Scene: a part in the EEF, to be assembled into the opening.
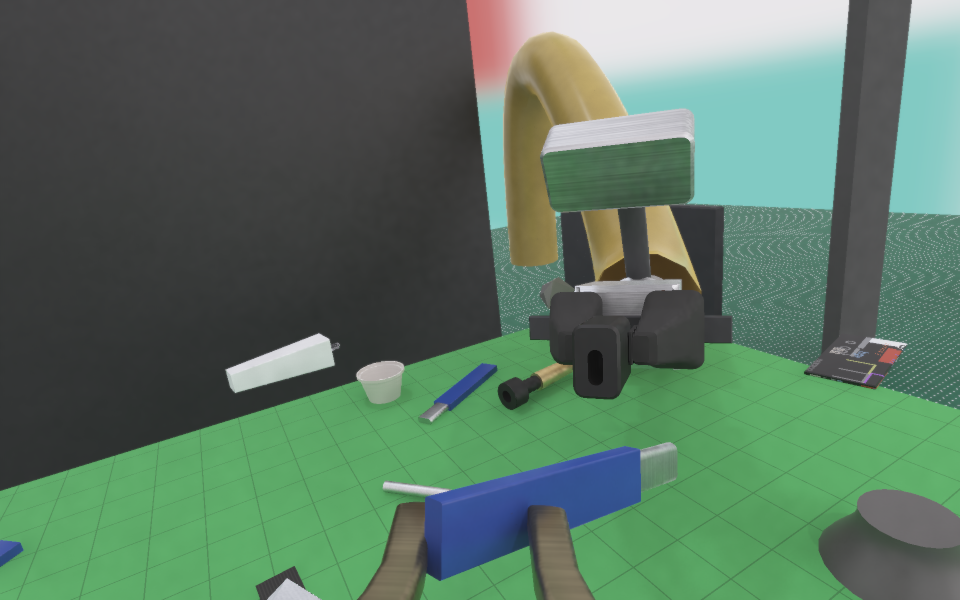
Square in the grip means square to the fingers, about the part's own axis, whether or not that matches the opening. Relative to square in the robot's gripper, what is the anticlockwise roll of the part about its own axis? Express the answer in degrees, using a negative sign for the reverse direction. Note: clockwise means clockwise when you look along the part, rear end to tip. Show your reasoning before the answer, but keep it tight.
Across its tip, its midline runs from (670, 443) to (671, 479)
Square in the fingers, that would run from (671, 443) to (670, 479)
So it's rolled about 1° anticlockwise
Final answer: 1
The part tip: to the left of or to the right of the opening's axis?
Right
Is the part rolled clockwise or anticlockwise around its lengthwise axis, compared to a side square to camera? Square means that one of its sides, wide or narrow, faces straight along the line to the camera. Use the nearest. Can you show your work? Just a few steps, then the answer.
Across its tip, its midline runs from (670, 443) to (671, 479)
Square to the camera, that would run from (663, 443) to (678, 479)
So it's rolled about 26° clockwise
Final answer: Clockwise
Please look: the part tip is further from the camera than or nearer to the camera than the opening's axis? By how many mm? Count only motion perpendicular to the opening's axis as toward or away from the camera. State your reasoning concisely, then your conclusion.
Tip at (670, 461), opening at (595, 367)
Gap along the axis ≈ 7.7 mm
Pushed straight in, it lands at (671, 452)
Its miss has a component of 48.6 px further from the camera
Scale that way ≈ 3.05 px/mm
Offset = 48.6 / 3.05 = 15.9 mm
Final answer: 15.9 mm further
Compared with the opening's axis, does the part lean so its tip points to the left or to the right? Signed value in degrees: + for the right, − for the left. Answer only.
27
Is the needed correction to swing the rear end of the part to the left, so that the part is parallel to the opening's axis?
No
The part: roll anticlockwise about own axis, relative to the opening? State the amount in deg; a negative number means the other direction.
2
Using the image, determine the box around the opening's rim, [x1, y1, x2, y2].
[587, 350, 603, 385]
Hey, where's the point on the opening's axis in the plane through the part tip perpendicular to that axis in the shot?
(591, 372)
